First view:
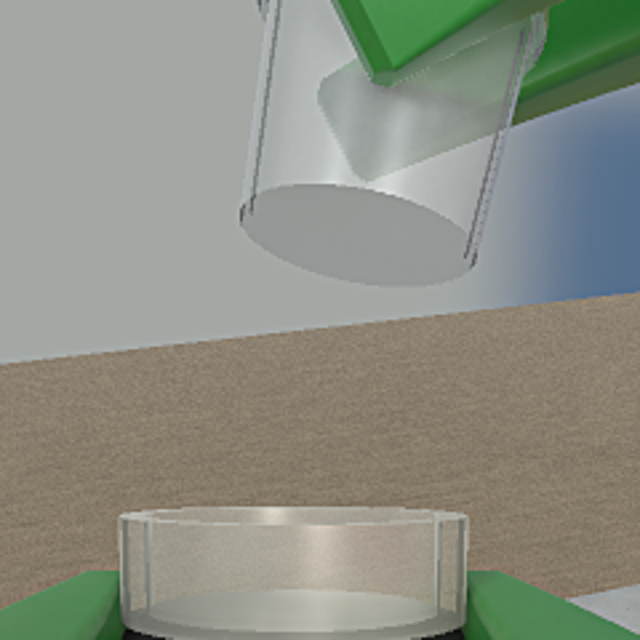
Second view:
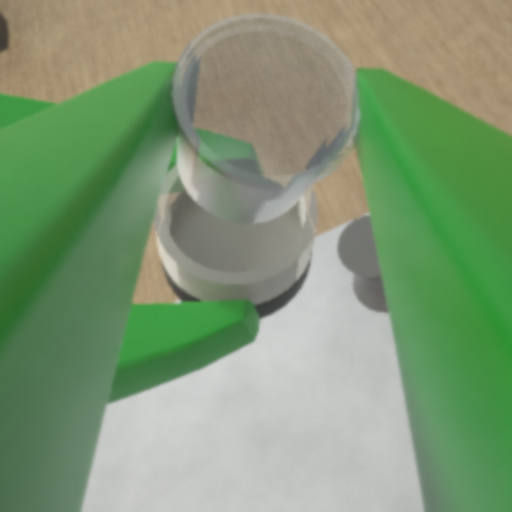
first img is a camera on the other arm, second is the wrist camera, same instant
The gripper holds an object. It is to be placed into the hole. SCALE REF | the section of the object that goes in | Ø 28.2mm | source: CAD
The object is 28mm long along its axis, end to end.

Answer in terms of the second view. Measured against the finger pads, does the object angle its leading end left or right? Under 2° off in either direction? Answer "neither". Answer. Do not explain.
Left
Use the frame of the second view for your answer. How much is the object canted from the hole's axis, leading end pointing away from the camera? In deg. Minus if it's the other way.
12
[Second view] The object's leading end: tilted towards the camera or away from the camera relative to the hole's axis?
Away
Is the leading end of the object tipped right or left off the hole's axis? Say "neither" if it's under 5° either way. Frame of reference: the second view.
Left
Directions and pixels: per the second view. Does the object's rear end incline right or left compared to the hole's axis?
Right
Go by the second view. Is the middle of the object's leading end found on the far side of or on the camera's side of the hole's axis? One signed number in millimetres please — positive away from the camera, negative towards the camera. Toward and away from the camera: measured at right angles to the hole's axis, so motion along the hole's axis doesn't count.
-7.7
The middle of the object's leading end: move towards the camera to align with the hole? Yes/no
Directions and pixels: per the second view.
No
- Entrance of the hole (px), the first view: [293, 514]
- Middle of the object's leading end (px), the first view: [357, 240]
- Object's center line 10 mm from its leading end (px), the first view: [373, 158]
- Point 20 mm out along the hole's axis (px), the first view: [293, 342]
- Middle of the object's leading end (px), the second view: [244, 158]
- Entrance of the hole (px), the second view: [235, 207]
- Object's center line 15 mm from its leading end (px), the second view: [257, 127]
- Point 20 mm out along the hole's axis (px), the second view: [234, 161]
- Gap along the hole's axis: 31.9 mm
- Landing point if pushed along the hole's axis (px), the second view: [244, 234]
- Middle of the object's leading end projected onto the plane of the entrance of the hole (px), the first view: [355, 513]
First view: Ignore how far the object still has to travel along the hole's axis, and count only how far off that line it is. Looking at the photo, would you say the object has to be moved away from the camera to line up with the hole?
No
